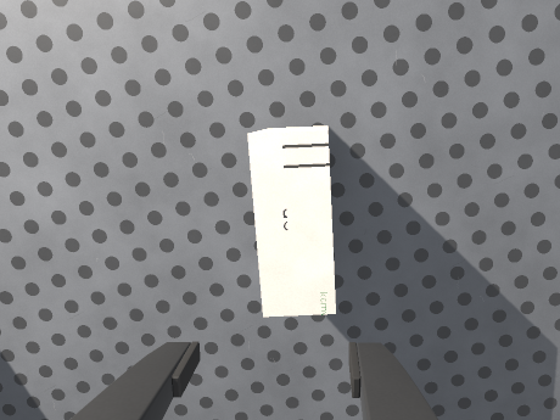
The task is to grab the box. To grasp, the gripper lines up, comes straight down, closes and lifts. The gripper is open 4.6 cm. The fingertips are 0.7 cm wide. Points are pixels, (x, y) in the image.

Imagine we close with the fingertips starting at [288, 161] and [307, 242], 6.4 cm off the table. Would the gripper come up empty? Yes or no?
Yes
